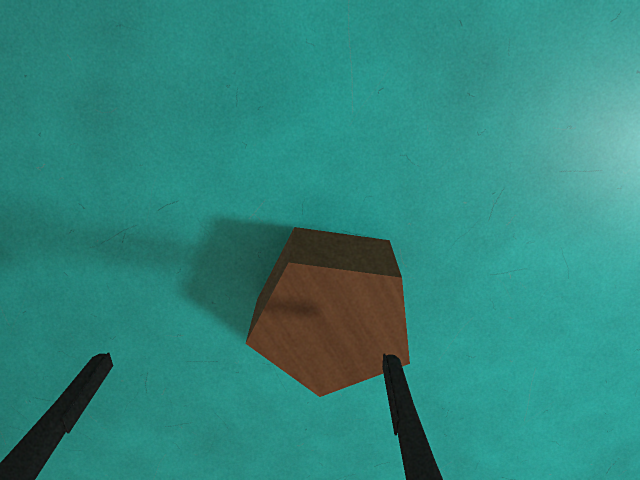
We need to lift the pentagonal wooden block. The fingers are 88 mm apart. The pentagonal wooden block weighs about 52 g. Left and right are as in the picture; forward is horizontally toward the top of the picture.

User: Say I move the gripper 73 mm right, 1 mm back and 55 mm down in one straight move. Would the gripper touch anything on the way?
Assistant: Yes

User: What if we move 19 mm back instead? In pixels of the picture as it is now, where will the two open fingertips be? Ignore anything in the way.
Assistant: (124, 400) and (378, 402)

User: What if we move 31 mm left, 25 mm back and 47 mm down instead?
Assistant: (105, 327) and (296, 327)

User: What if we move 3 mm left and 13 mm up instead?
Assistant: (81, 390) and (379, 392)

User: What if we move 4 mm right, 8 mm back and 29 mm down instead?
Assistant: (162, 323) and (383, 324)

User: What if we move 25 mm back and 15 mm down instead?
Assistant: (145, 381) and (372, 382)

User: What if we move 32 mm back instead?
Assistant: (131, 426) and (376, 427)

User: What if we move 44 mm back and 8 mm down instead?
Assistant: (147, 431) and (372, 433)
